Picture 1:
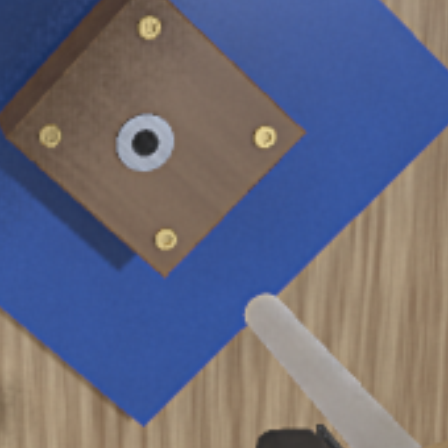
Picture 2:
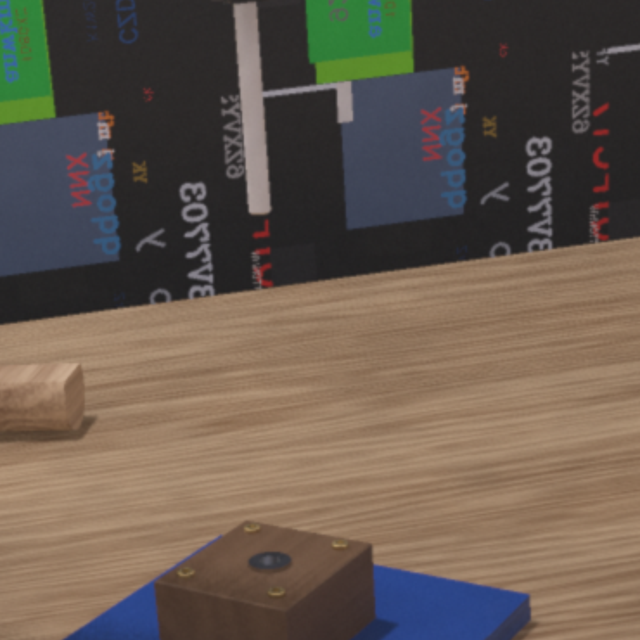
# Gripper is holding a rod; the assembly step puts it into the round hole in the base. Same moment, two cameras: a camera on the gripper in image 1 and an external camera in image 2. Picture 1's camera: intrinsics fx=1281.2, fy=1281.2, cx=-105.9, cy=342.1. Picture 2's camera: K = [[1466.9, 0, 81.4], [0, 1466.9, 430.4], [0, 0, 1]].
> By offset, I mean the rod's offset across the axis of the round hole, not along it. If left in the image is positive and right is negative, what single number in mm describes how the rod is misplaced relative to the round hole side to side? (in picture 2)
-3.5 mm
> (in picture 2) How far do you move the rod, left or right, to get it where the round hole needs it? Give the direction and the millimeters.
3.5 mm left
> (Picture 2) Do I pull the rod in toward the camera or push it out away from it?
Push it out away from the camera, 2.5 mm.
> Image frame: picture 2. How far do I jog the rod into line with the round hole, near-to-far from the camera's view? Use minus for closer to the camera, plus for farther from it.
+2.5 mm
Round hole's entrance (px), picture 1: (145, 143)
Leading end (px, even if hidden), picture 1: (262, 311)
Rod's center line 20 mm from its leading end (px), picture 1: (319, 375)
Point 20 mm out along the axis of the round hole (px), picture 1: (170, 168)
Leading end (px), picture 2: (259, 213)
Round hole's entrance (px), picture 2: (269, 560)
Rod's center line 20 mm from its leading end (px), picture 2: (253, 118)
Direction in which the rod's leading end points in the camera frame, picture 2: [0.11, 0.94, 0.32]
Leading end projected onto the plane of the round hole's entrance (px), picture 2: (285, 563)
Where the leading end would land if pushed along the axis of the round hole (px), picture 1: (127, 160)
